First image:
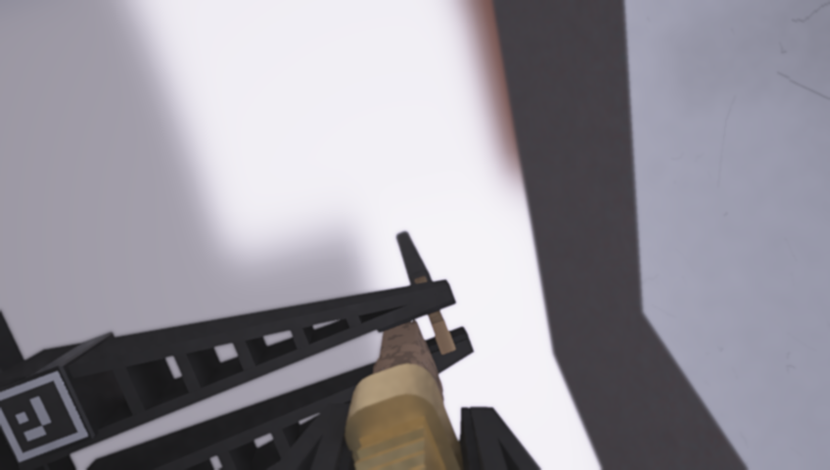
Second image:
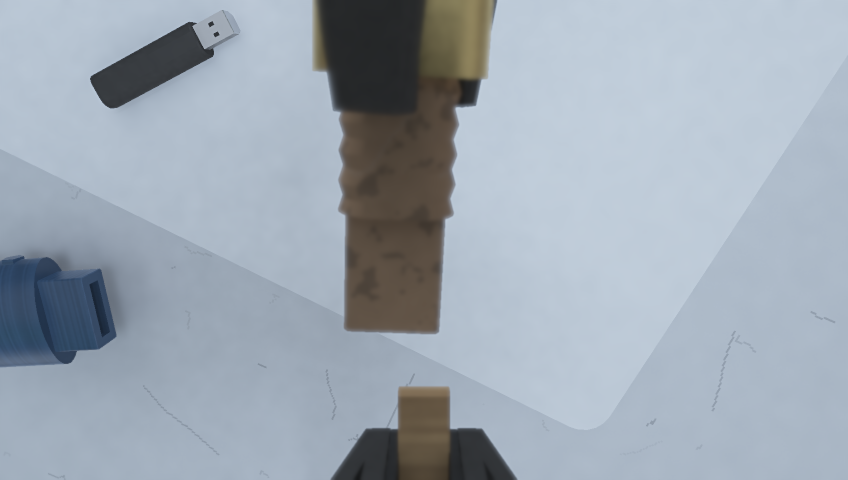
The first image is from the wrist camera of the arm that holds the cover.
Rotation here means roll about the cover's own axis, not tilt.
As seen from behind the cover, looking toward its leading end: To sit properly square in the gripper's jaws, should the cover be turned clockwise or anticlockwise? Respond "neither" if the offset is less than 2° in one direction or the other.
Clockwise

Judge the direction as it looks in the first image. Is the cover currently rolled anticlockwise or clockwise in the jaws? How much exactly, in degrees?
21.9° anticlockwise
